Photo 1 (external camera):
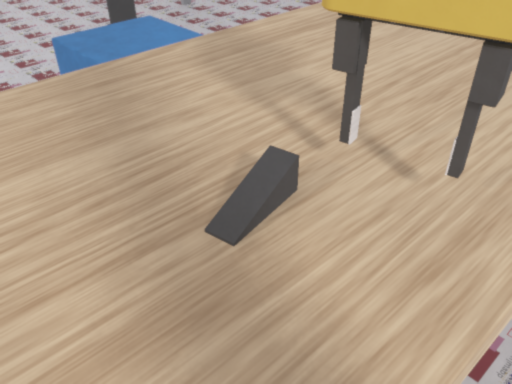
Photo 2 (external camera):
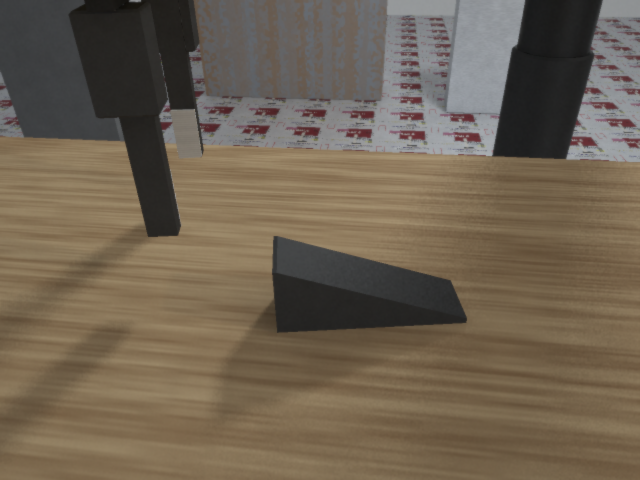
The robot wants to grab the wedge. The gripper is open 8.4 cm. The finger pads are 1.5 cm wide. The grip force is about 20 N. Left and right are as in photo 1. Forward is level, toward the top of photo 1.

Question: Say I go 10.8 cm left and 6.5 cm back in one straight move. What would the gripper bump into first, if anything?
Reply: The wedge
